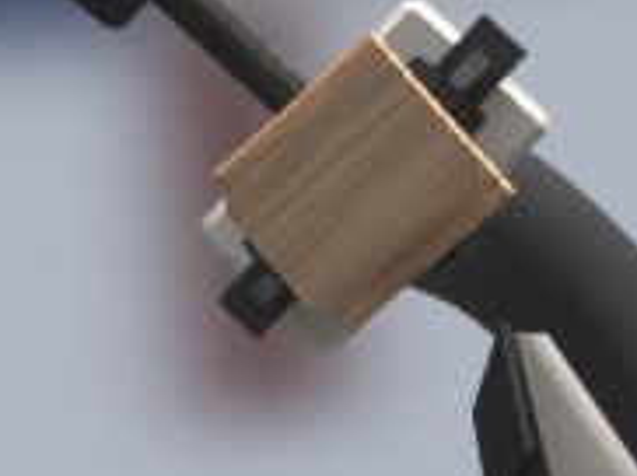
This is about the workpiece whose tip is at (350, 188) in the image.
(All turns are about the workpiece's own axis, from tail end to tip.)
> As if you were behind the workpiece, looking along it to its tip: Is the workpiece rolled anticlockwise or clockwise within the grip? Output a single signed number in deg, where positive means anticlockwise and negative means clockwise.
6
